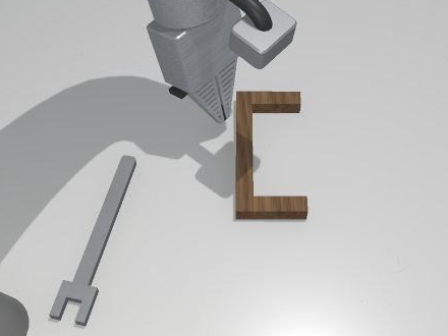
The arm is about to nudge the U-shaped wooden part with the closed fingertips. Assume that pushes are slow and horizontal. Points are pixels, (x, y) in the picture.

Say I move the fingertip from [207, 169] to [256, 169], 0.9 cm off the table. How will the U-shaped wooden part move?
It slides, and turns counterclockwise by about 15° (seen from above).
